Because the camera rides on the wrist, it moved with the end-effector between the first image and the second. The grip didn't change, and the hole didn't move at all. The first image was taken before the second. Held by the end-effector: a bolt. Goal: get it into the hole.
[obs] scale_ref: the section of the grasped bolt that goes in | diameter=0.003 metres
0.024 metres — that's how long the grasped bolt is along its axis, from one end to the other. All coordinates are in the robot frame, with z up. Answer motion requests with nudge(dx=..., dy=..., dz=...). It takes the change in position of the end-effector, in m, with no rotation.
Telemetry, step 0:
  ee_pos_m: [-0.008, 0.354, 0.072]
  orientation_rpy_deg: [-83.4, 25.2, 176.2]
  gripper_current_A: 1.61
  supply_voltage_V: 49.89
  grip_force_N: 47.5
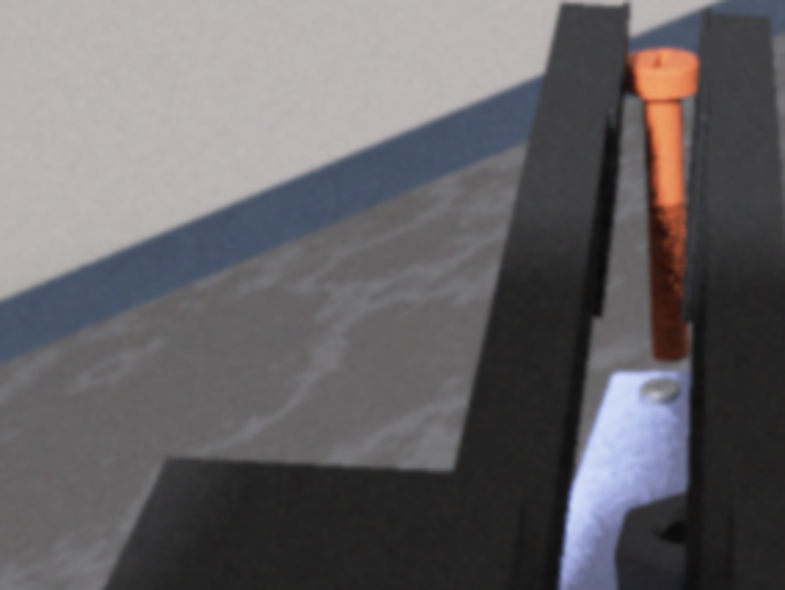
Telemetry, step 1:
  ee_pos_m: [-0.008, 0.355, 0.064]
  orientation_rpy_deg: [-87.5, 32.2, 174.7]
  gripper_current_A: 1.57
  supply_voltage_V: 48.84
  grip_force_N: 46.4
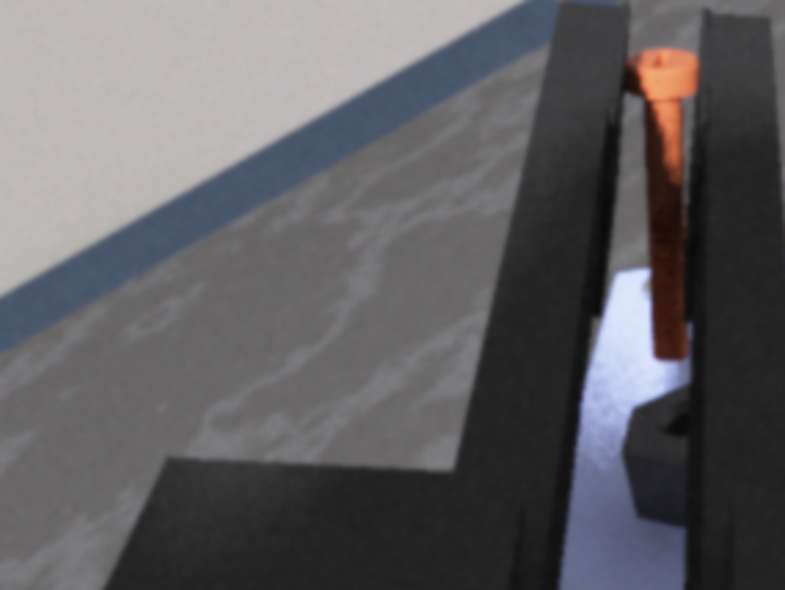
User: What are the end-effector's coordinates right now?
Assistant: [-0.008, 0.355, 0.064]
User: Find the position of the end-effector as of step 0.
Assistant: [-0.008, 0.354, 0.072]
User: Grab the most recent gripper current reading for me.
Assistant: 1.57 A
